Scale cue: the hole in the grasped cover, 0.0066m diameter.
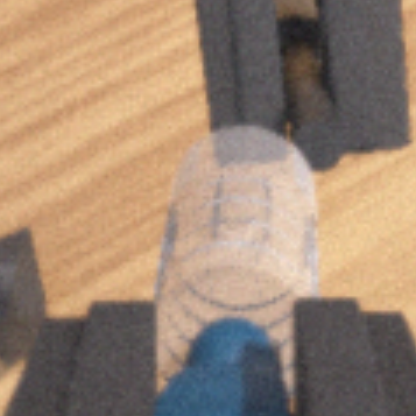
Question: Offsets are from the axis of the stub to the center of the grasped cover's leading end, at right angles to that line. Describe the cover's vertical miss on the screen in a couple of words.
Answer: Too far down
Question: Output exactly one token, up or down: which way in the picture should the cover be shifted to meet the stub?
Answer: up
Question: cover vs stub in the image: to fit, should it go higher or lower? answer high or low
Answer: high
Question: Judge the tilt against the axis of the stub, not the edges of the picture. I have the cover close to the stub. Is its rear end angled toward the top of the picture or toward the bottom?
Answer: Bottom
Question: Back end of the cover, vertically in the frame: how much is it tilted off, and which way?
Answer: 6.6°, down
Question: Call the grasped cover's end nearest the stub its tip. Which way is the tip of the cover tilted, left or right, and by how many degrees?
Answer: Right, 2.3 degrees
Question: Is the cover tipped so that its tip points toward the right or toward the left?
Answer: Its tip points toward the right.
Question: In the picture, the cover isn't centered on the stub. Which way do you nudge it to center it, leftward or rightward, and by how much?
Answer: Rightward, 9 mm
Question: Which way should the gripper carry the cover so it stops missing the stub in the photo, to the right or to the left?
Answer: It should carry it to the right.
